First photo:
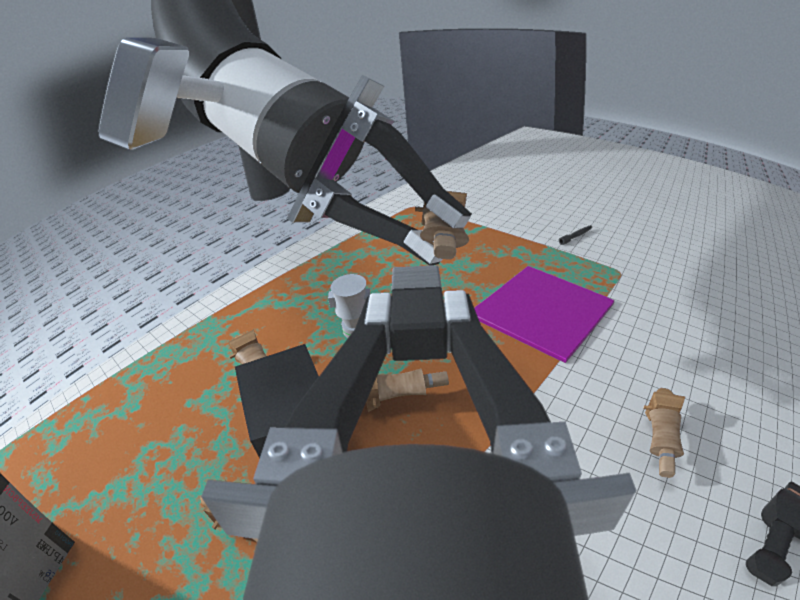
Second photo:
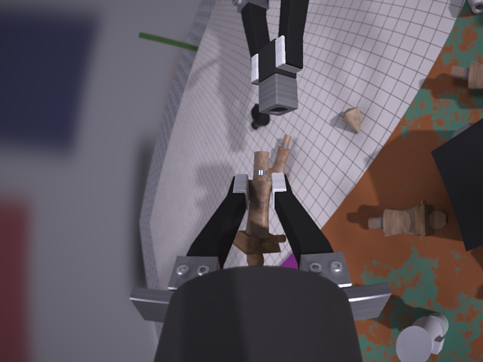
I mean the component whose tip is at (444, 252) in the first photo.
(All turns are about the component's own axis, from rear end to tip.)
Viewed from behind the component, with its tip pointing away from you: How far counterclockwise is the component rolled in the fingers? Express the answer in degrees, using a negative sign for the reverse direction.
-26
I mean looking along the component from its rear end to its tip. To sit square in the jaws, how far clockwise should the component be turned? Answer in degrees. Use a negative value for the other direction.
-26
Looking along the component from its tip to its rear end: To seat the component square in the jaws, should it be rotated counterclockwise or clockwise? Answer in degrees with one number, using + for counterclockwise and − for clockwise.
-26
